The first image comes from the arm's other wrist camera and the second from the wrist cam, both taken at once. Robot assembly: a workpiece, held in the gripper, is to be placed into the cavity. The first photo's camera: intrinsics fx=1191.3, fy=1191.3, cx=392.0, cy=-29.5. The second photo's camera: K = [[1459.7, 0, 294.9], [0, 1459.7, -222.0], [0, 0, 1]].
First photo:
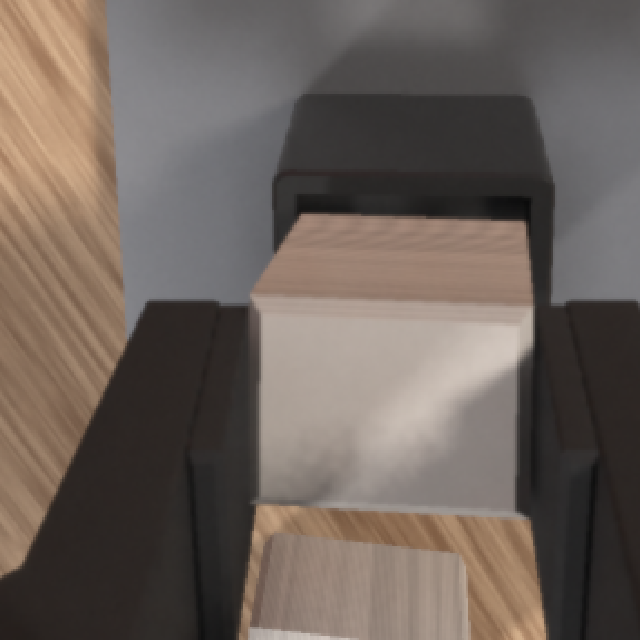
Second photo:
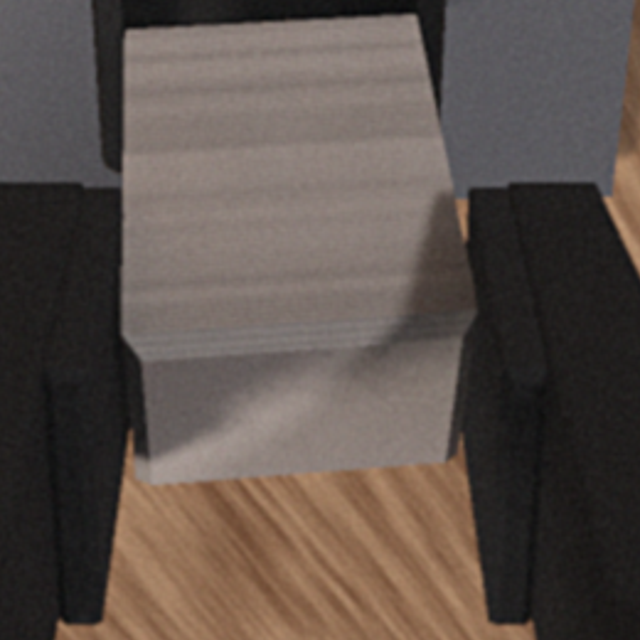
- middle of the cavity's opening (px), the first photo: (412, 278)
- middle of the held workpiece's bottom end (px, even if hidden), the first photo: (412, 297)
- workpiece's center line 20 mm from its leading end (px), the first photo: (392, 390)
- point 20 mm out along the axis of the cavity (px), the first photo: (410, 419)
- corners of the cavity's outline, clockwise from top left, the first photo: (295, 194), (531, 196), (526, 359), (298, 355)
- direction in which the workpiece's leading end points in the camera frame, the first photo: [0.09, -0.04, 1.00]
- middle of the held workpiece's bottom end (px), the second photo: (270, 86)
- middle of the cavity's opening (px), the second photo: (269, 60)
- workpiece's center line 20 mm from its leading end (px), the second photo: (295, 354)
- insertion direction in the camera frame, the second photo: [-0.02, -0.41, 0.91]
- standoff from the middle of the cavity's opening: 3.1 mm
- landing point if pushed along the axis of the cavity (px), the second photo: (269, 59)
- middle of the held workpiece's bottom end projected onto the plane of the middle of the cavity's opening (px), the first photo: (412, 278)
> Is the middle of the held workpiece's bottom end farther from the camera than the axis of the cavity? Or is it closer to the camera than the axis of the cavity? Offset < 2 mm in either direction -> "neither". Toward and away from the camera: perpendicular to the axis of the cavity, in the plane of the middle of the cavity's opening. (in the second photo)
neither
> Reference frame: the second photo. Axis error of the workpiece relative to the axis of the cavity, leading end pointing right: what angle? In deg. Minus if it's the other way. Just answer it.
-4
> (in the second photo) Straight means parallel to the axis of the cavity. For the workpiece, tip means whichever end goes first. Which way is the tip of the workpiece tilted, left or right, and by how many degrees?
Left, 4 degrees
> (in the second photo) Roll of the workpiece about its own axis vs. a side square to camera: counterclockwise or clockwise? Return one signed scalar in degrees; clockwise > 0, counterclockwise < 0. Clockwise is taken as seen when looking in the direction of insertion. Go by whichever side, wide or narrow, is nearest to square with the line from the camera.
4
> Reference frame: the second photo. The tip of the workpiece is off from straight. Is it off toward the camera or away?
toward
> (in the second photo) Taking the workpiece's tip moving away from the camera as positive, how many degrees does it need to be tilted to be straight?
12°
